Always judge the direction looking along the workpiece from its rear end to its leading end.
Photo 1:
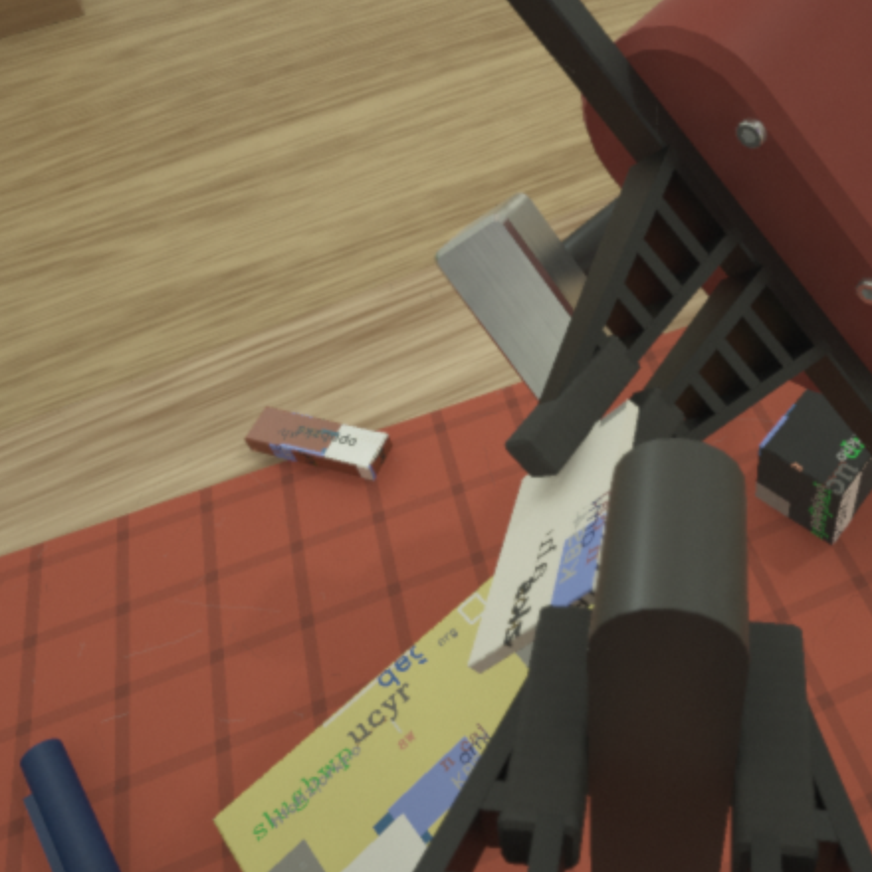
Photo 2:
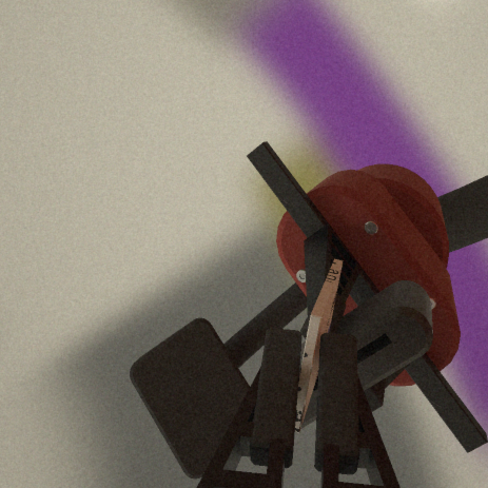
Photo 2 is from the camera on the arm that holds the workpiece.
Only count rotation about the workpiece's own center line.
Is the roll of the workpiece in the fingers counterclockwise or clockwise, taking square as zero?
Clockwise
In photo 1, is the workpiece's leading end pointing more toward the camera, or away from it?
Toward
